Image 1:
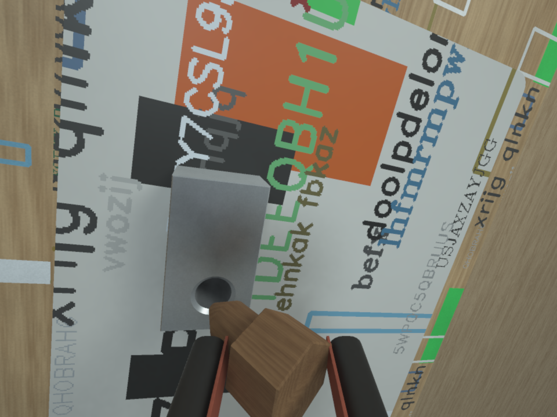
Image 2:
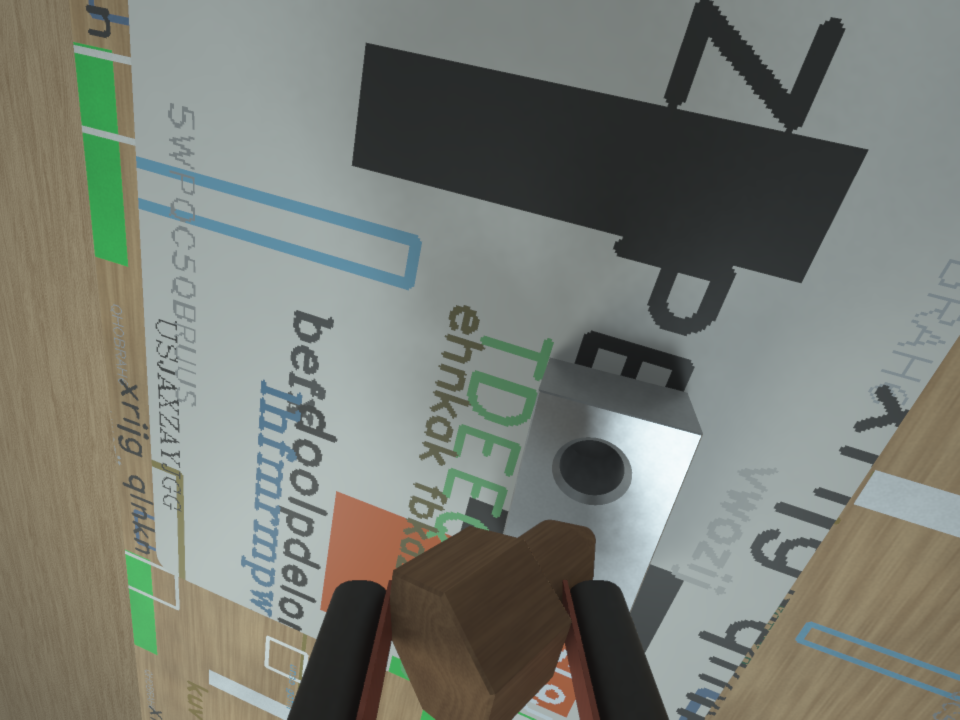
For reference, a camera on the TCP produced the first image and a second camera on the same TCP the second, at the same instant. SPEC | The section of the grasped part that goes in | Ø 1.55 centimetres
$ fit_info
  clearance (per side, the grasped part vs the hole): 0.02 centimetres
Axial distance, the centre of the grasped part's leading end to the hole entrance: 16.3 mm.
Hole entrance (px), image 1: (213, 295)
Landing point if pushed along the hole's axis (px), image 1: (212, 284)
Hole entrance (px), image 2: (591, 472)
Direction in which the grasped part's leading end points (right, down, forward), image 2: [0.72, -0.18, 0.67]
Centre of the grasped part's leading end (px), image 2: (587, 536)
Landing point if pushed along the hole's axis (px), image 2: (590, 492)
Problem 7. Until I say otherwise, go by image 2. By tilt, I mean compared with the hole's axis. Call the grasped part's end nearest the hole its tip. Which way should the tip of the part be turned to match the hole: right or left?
Left
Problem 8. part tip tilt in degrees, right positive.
31
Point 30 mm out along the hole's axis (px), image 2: (585, 559)
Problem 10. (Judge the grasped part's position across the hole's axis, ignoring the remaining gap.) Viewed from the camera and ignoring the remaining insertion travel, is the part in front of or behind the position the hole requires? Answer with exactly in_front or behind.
behind
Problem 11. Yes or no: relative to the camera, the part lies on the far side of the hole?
Yes
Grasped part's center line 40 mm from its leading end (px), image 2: (449, 643)
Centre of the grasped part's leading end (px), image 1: (213, 308)
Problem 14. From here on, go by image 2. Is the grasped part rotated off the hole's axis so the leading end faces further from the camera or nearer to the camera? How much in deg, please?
Further, 4 degrees
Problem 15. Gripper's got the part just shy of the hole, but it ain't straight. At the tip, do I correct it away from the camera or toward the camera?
Toward
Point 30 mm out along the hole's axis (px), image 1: (217, 348)
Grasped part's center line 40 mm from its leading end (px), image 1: (294, 377)
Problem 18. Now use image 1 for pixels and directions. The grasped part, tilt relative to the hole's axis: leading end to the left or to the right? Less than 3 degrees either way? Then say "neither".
Left
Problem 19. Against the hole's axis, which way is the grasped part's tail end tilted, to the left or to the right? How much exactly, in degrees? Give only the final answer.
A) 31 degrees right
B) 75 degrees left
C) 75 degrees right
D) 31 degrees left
A
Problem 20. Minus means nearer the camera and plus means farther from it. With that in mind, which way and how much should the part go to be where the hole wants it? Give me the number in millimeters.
+6.0 mm
